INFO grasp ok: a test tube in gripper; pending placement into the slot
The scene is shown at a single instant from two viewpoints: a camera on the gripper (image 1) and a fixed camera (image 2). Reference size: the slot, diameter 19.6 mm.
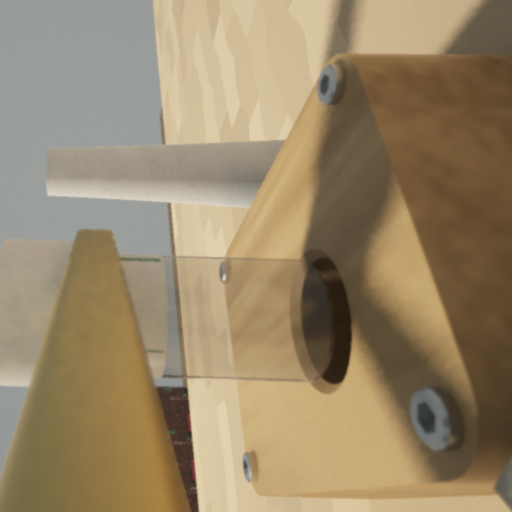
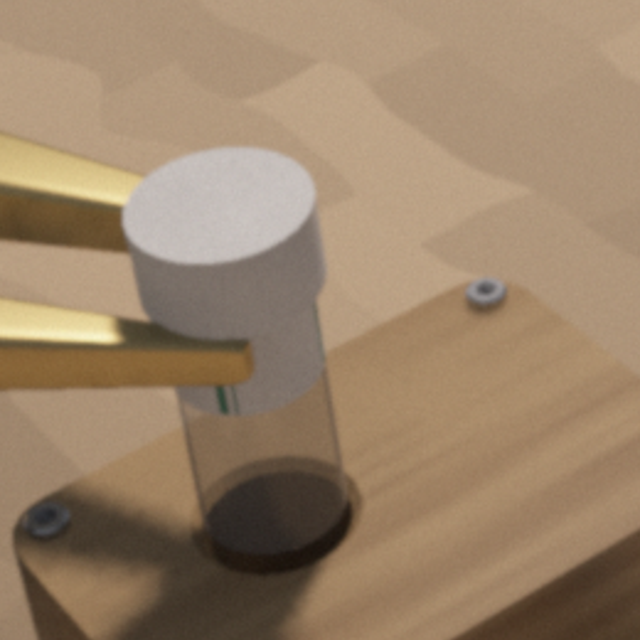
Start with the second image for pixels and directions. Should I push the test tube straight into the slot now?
Yes. It's lined up and straight, so push it straight in.
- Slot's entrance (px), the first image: (316, 319)
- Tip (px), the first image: (309, 319)
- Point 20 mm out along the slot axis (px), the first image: (191, 316)
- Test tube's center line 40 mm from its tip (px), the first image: (59, 311)
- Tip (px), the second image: (275, 507)
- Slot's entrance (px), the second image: (276, 514)
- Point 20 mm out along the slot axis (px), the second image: (254, 395)
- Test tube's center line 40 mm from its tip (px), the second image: (229, 263)
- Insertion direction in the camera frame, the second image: [0.08, 0.83, 0.55]
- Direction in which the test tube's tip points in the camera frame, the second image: [0.08, 0.82, 0.56]
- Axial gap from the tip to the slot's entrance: 1.1 mm
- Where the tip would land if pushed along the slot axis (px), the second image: (276, 513)
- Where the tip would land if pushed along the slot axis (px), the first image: (316, 319)
